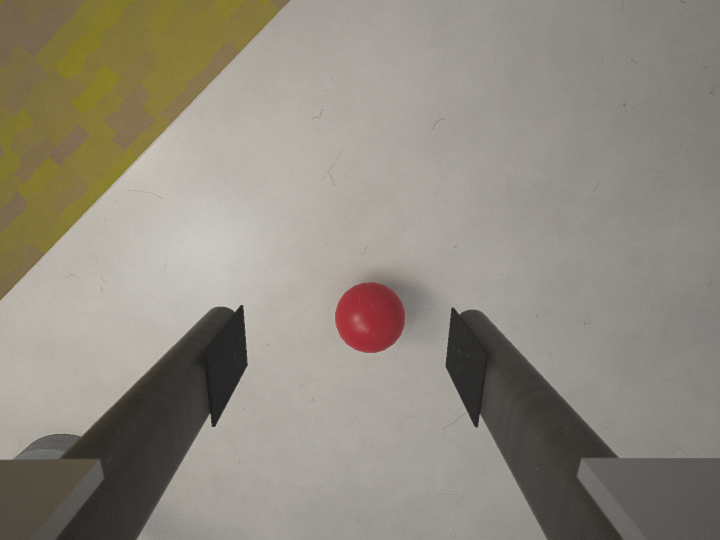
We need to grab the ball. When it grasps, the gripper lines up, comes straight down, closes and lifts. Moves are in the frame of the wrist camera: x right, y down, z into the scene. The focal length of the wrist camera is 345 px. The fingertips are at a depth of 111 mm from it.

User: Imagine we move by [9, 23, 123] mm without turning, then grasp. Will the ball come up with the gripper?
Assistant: No

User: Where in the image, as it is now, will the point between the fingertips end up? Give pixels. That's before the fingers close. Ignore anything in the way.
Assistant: [368, 335]

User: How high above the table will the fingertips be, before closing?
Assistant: 43 mm

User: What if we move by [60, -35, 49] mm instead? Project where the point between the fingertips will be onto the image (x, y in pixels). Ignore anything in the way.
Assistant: [482, 239]

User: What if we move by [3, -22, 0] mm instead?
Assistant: [357, 267]

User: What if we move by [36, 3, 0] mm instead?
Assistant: [459, 344]

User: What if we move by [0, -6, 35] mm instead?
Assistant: [350, 307]
